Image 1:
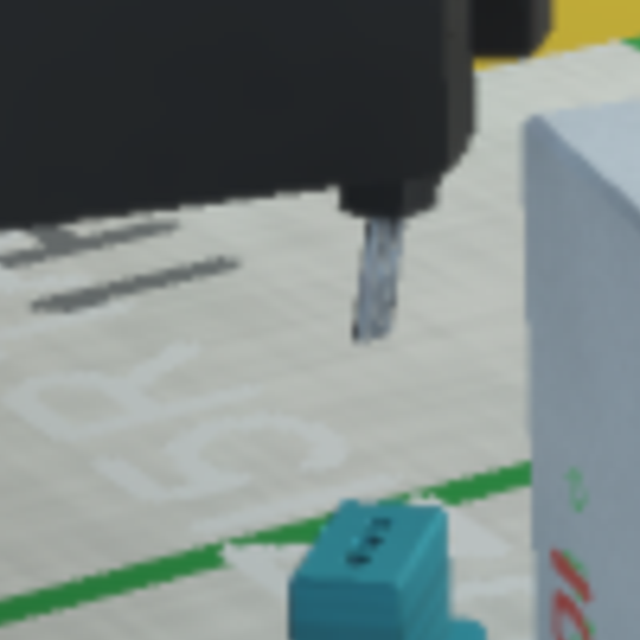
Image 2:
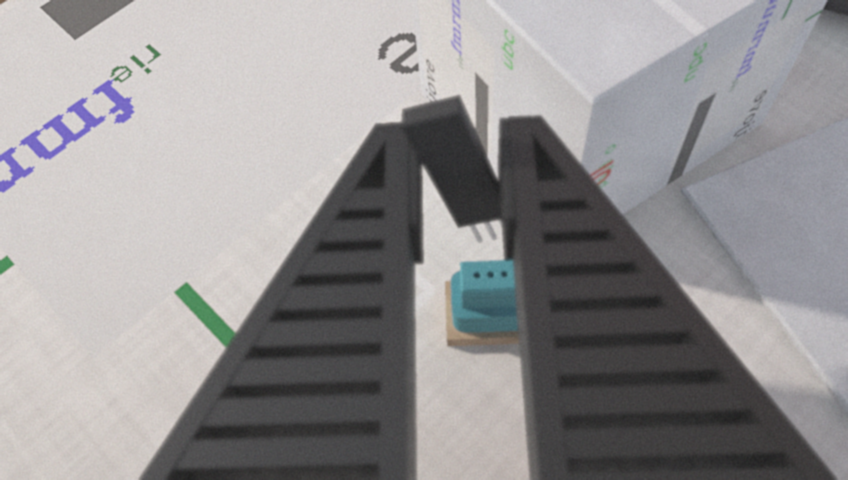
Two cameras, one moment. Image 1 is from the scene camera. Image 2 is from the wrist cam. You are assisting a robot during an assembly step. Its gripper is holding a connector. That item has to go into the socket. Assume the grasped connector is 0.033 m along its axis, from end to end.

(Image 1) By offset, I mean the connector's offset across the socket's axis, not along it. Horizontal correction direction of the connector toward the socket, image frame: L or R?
L

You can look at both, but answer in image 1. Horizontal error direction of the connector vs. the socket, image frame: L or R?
R

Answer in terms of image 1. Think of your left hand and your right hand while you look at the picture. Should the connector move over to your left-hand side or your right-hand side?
It should move over to the left-hand side.

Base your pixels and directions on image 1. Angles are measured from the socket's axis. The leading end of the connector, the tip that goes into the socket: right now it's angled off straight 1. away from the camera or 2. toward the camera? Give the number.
2

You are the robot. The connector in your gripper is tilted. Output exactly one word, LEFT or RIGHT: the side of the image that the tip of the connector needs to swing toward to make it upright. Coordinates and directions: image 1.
RIGHT

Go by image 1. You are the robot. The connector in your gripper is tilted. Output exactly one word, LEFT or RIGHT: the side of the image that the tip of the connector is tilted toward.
LEFT

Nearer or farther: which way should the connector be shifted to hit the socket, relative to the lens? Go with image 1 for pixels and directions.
Farther

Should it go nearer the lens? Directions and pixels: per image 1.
No

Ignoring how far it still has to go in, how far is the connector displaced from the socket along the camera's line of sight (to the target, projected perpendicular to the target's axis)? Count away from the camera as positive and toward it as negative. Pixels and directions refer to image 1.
-0.7 mm
